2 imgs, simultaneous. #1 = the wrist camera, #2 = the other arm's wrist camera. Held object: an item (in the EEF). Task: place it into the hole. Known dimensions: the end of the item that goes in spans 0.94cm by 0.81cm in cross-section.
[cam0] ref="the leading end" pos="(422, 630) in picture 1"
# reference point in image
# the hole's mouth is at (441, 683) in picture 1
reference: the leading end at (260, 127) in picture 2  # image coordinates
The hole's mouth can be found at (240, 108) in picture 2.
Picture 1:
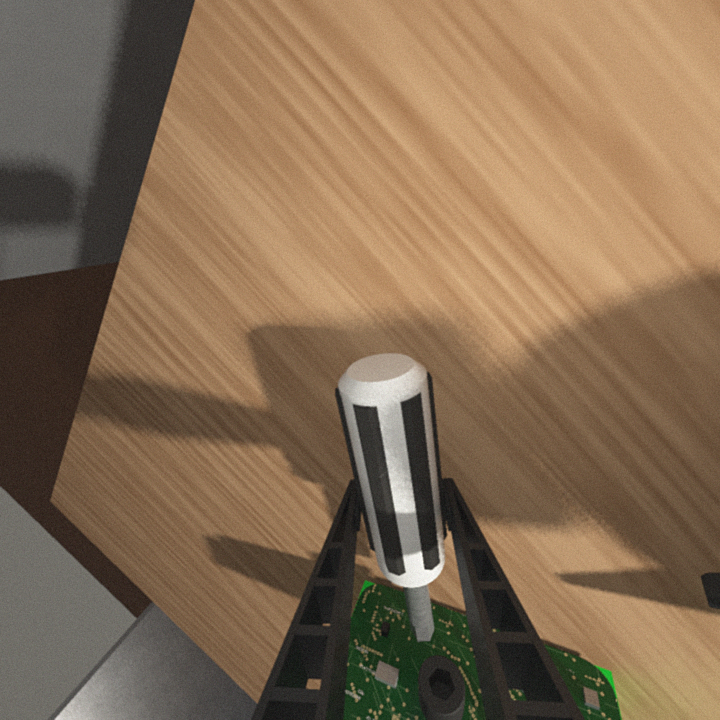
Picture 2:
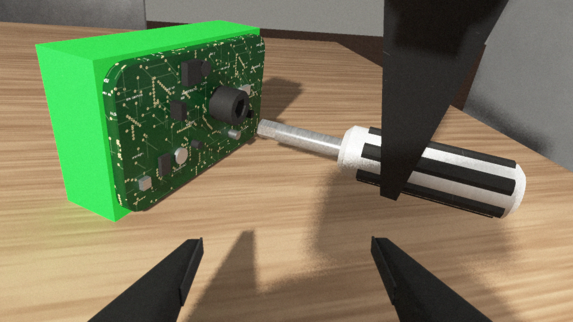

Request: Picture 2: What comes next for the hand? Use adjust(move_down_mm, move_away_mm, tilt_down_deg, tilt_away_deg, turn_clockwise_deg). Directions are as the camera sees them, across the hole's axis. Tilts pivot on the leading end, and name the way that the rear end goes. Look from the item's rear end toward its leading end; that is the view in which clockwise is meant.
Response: adjust(-6.2, -13.3, 2, -4, 18)
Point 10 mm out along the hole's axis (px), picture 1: (441, 669)
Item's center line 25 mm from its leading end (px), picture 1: (416, 590)
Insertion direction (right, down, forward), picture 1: [0.09, 0.91, 0.41]
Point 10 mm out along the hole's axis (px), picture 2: (258, 113)
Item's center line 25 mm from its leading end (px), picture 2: (306, 139)
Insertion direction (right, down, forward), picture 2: [-0.90, -0.29, 0.33]
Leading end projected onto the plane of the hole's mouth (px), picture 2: (249, 124)
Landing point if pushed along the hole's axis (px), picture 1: (422, 638)
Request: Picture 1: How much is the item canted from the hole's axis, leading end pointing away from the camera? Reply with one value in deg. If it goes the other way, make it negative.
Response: -1
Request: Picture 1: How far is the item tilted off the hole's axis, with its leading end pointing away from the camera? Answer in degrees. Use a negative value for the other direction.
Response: -1
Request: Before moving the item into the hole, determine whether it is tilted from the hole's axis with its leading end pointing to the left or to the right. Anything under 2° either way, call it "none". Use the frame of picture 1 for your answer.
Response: Right
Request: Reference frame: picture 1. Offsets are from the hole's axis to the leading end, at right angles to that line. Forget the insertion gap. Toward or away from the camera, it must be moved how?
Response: Toward the camera
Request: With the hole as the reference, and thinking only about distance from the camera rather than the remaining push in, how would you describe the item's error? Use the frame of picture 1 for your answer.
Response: Further from the camera than the target
